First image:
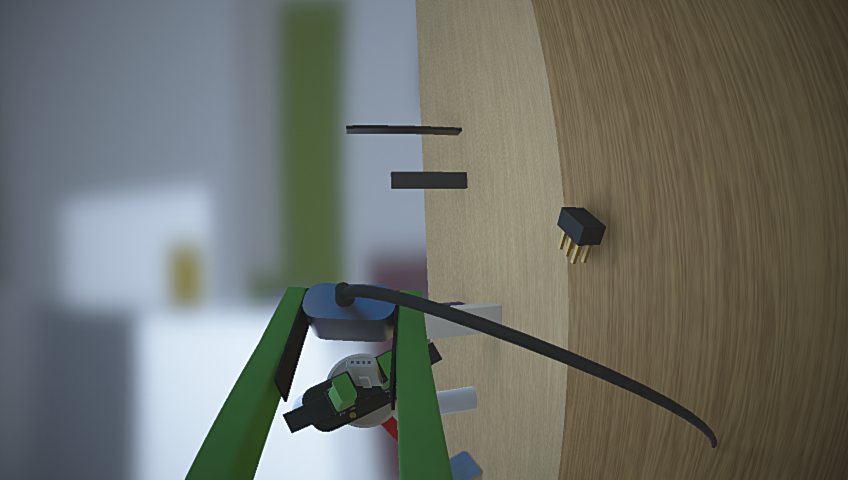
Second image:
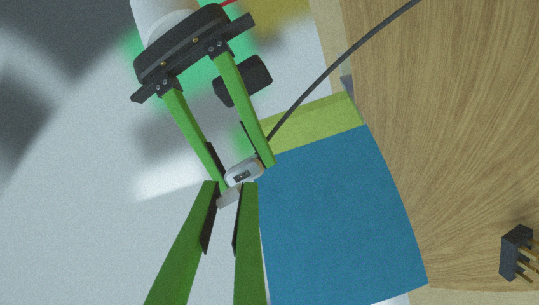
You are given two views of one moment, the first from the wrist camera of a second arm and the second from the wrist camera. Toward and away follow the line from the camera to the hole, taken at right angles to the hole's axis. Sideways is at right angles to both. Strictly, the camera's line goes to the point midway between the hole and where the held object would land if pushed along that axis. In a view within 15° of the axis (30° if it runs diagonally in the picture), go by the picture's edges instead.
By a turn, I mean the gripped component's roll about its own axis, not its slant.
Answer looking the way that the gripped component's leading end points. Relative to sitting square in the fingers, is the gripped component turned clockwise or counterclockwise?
Counterclockwise
